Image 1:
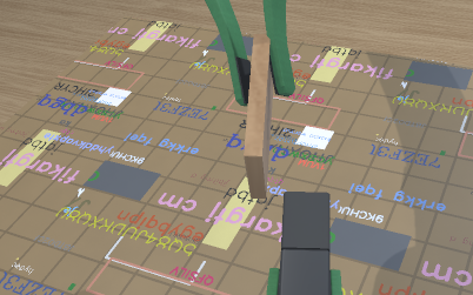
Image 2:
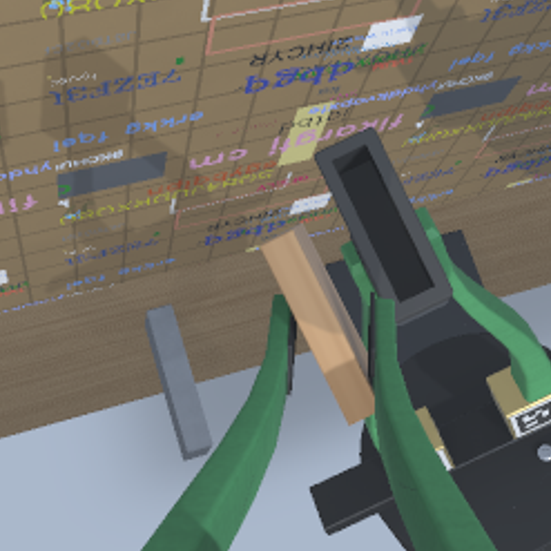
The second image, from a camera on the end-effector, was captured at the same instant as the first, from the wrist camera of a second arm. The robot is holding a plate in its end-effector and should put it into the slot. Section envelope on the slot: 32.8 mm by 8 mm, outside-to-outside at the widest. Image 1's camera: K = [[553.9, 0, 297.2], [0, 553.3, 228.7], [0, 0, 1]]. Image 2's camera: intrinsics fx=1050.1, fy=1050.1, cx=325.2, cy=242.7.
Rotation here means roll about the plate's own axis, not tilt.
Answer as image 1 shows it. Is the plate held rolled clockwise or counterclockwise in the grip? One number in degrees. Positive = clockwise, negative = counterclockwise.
29

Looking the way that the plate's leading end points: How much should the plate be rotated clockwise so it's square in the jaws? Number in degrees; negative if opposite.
29

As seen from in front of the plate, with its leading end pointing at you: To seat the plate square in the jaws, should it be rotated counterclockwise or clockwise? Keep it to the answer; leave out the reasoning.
Counterclockwise

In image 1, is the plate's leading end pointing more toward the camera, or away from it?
Toward
